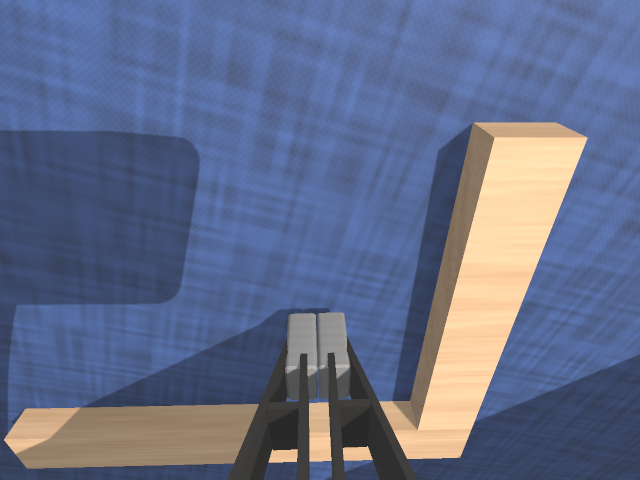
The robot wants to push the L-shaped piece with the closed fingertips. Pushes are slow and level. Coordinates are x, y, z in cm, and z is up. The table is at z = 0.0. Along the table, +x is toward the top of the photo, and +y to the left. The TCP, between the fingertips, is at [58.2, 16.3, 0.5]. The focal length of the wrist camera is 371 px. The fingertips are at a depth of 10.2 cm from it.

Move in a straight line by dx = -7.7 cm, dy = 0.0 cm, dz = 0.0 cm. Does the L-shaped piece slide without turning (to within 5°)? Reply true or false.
true
